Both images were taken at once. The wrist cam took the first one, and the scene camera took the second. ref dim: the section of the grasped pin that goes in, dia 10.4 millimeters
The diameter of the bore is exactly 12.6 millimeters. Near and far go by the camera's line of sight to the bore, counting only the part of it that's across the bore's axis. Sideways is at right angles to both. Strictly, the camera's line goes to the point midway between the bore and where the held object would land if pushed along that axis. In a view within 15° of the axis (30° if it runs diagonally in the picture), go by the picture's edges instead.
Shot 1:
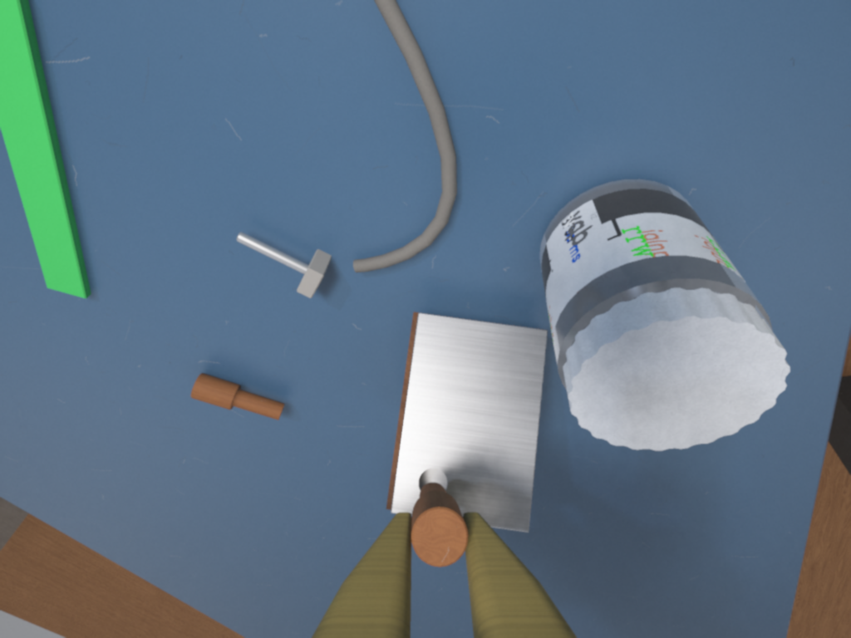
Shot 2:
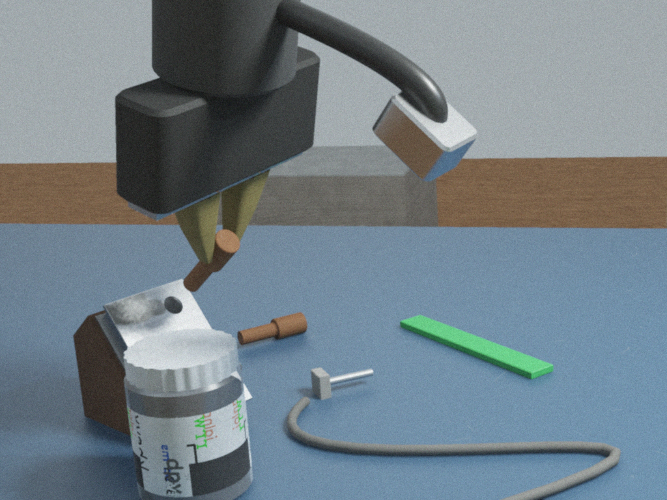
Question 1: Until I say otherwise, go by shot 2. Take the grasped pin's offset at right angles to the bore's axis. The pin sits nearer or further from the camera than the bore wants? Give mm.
Further, 0.8 mm.
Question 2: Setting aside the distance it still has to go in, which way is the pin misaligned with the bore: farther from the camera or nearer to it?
Farther
